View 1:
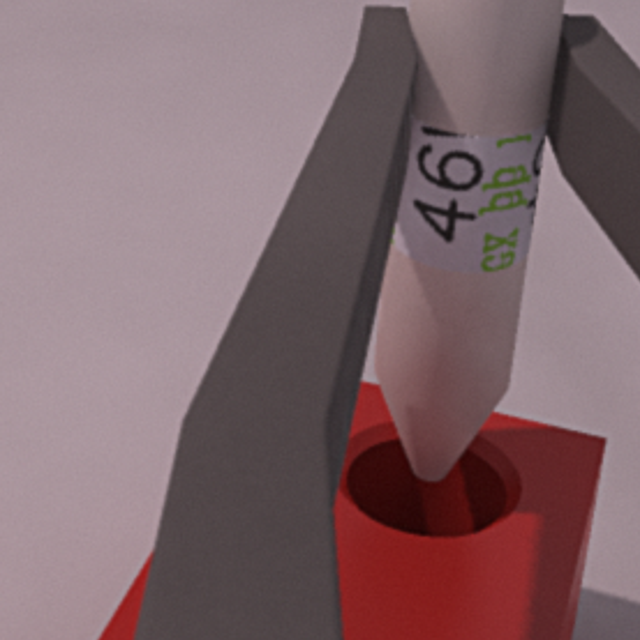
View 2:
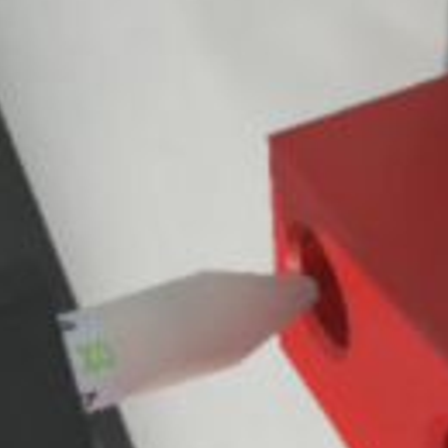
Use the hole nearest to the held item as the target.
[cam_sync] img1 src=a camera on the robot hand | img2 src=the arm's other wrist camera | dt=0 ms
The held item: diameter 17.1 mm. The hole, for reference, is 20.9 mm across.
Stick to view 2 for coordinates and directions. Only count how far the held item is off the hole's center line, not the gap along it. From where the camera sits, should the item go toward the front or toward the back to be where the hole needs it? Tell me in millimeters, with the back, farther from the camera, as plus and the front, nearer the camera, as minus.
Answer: -0.6 mm

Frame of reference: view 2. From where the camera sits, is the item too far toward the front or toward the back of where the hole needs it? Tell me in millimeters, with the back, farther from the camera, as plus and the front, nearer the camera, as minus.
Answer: +0.6 mm

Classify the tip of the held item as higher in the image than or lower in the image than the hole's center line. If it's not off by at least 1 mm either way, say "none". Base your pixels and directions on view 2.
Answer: none
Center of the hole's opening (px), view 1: [427, 475]
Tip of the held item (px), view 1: [429, 470]
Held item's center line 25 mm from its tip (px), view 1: [449, 307]
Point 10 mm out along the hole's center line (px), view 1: [434, 412]
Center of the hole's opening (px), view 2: [315, 292]
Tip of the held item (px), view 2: [312, 289]
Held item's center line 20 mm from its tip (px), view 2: [193, 326]
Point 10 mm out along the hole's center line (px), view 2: [255, 311]
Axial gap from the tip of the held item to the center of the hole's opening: 0.2 mm
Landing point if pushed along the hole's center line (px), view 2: [313, 288]
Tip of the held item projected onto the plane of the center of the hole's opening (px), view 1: [429, 471]

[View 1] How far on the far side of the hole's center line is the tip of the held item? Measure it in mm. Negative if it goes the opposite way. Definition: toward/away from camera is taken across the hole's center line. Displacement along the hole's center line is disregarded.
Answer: 0.9
